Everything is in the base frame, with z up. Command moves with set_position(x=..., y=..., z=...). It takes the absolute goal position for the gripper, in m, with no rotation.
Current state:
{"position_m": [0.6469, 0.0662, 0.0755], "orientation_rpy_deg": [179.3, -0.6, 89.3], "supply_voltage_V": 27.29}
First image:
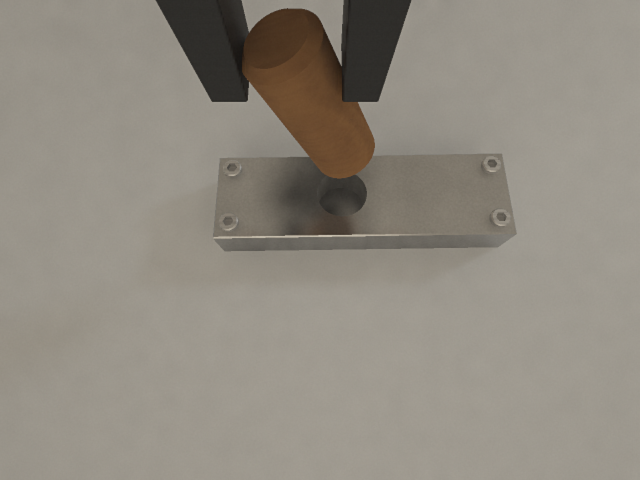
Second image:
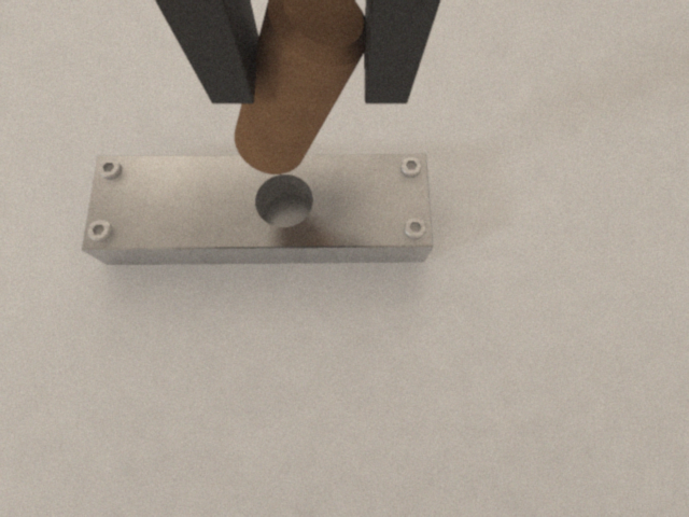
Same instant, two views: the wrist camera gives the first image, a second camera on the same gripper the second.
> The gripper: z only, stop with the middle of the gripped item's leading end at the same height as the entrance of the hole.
set_position(x=0.6469, y=0.0662, z=0.0461)
